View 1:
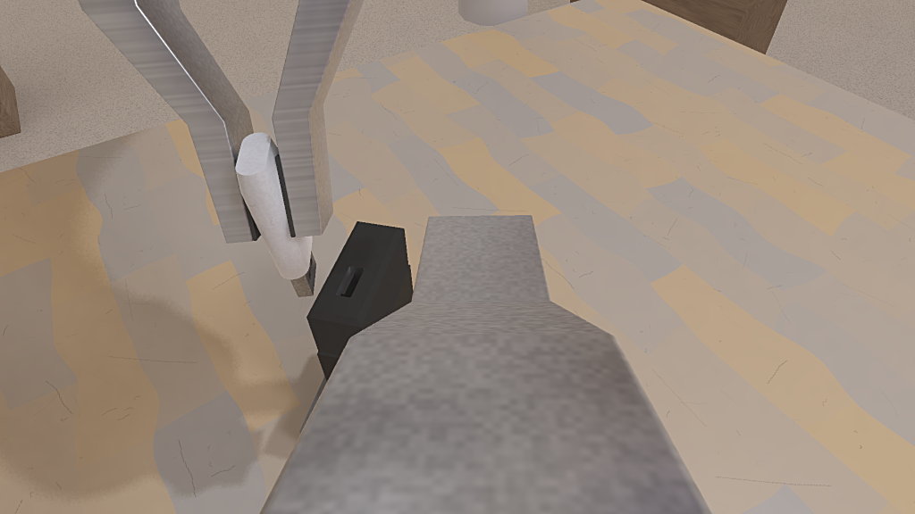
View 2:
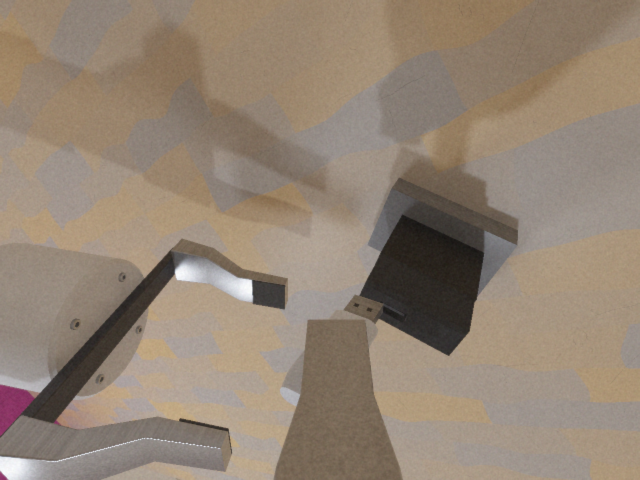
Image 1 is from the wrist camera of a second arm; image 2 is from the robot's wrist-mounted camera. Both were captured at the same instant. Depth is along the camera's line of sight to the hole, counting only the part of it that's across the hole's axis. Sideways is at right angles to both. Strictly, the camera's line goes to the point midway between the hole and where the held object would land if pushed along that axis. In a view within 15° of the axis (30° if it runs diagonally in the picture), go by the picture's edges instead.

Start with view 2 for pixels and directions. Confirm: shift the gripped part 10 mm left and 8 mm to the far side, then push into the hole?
No. That move goes the wrong way. Swing the gripped part's rear end 5° right, pivoting on its tip. Turn it 18° clockwise, as seen from its rear end. Move the gripped part 10 mm right and 8 mm to the far side. Then guide it straight in.
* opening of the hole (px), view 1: [350, 281]
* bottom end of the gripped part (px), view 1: [307, 280]
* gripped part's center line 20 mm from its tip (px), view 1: [288, 236]
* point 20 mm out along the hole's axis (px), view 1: [339, 236]
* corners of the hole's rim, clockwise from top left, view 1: [349, 265], [364, 268], [350, 297], [335, 295]
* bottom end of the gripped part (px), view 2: [368, 303]
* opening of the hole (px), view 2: [391, 312]
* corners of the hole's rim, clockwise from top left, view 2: [380, 300], [408, 315], [403, 323], [376, 308]
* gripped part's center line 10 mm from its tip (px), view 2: [357, 319]
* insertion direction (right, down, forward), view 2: [0.43, -0.50, 0.75]
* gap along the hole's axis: 10 mm
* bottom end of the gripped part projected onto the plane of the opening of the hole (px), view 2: [376, 288]
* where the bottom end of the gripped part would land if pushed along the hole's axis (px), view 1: [314, 301]

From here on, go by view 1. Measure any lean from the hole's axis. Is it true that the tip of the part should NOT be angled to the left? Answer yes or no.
no
